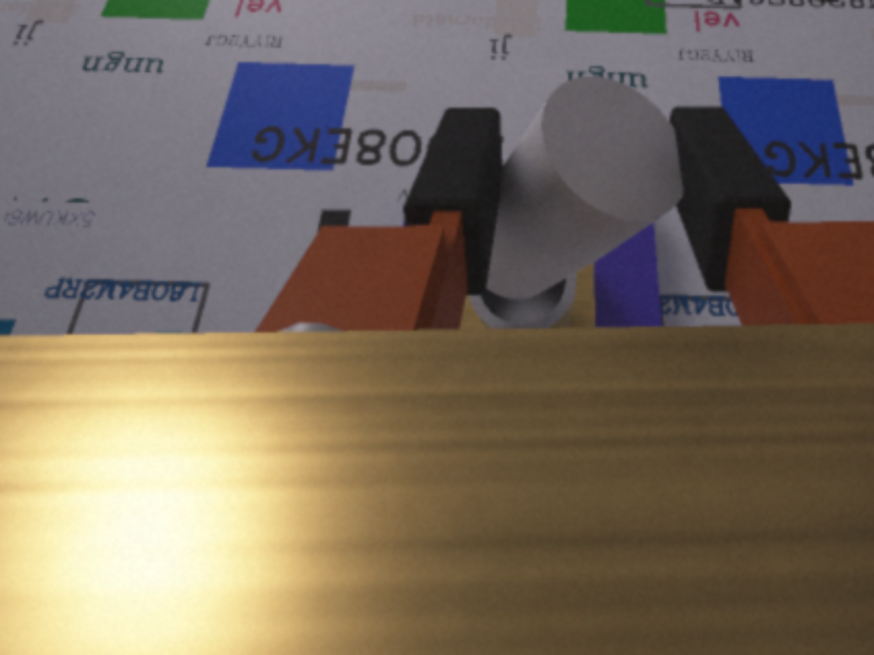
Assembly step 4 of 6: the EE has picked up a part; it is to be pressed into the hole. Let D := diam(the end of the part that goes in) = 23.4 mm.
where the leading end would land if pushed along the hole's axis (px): [522, 297]
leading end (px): [512, 249]

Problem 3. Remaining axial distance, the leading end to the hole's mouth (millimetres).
Unclear from nearly end-on: about 34 to 52 mm. A look from the side would settle it.

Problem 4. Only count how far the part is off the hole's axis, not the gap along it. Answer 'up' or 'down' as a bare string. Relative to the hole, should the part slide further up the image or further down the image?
up

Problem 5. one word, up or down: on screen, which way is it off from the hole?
down
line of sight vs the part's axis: 31°

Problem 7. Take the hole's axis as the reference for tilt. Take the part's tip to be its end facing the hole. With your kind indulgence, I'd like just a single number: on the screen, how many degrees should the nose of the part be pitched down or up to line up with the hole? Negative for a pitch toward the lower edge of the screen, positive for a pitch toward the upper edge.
+7°

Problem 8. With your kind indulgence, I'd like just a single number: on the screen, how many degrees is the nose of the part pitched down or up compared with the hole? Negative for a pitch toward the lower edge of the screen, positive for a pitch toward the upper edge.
-7°

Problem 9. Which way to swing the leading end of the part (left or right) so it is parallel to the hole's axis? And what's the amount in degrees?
25° right
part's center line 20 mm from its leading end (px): [554, 207]
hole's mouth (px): [521, 278]
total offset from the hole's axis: 5.1 mm
